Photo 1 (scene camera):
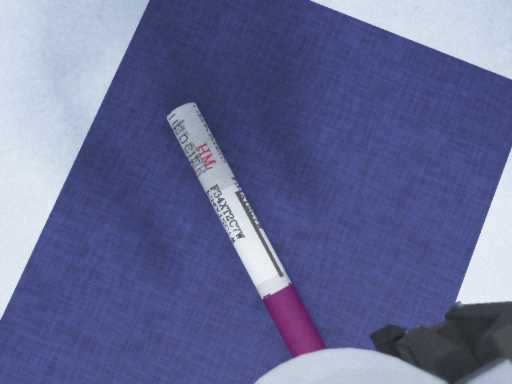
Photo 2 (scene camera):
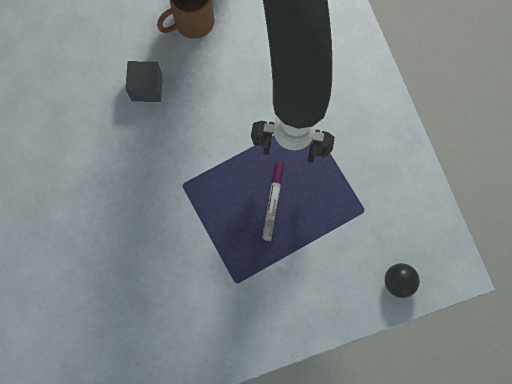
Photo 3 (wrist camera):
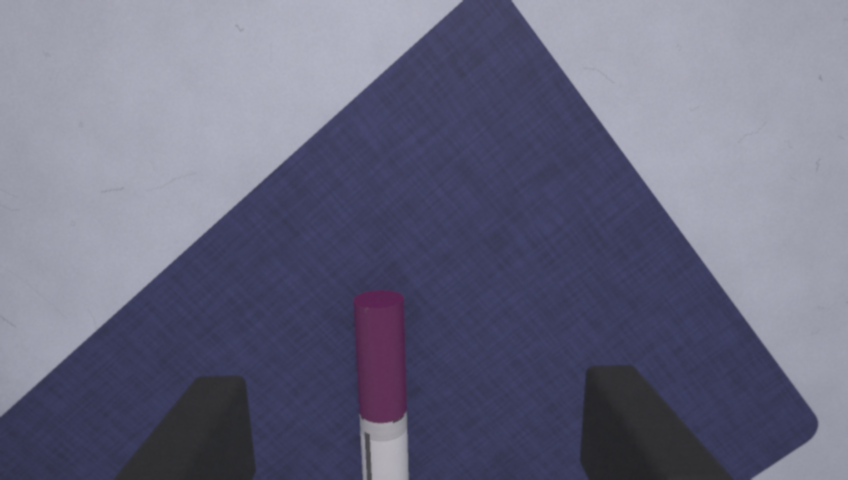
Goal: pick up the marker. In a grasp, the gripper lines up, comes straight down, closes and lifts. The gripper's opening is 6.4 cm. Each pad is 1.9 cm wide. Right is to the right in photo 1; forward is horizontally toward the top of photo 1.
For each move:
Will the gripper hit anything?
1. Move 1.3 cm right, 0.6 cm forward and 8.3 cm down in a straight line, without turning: Yes.
